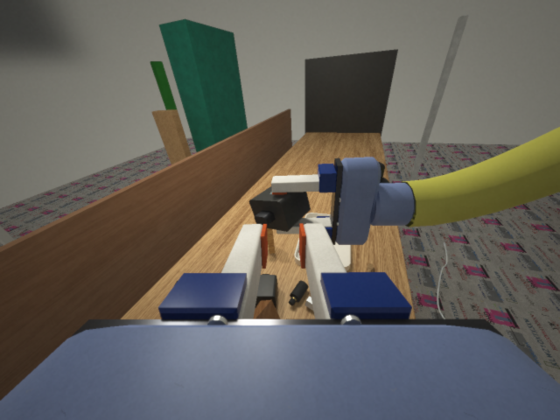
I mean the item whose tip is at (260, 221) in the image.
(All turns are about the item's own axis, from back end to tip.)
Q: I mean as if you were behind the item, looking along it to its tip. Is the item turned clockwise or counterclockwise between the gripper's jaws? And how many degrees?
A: 14 degrees clockwise
